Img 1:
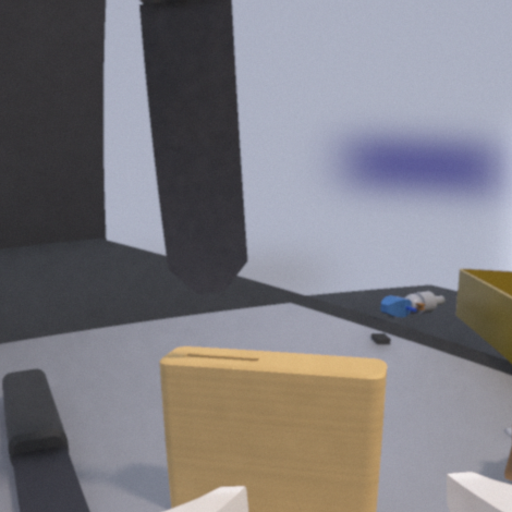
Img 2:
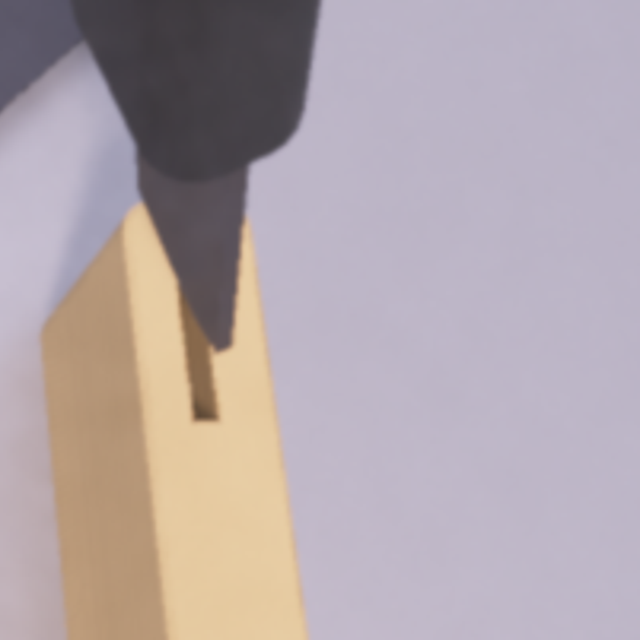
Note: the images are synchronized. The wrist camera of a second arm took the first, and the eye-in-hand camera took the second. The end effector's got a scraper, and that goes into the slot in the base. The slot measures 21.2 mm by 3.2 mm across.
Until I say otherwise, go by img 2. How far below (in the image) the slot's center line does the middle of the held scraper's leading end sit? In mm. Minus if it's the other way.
1.0

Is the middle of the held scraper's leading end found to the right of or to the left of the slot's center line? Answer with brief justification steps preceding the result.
Tip at [184, 286], slot at [196, 331]
Gap along the axis ≈ 19.1 mm
Pushed straight in, it lands at [140, 335]
Its miss has a component of 55.7 px to the left
Scale that way ≈ 8.19 px/mm
Offset = 55.7 / 8.19 = 6.8 mm
So: Left

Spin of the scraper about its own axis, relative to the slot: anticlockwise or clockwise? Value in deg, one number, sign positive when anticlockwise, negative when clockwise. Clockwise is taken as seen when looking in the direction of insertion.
18

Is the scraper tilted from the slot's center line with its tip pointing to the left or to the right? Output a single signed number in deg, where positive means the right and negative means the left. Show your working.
Tip at [184, 286]
50 mm back along its center line: [185, 142]
If it were straight, that would be at [331, 124]
The difference has a component of 140.9 px to the left
At about 10.56 px/mm, that's 140.9 / 10.56 = 13.3 mm
Its tail end leans asin(13.3 / 50) = 15° that way, so its tip points to the right
So: 15

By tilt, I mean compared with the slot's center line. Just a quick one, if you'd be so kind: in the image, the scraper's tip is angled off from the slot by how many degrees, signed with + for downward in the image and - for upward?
-3°

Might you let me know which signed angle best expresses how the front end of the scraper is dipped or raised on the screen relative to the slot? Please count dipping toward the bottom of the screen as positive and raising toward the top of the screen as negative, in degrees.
-3°
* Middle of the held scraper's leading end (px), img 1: [210, 292]
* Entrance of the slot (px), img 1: [220, 356]
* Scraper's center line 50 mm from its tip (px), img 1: [192, 94]
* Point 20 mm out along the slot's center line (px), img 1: [219, 284]
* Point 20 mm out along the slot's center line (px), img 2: [245, 280]
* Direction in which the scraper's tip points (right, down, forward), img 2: [-0.01, 0.46, 0.89]
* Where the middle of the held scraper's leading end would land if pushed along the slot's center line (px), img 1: [213, 364]
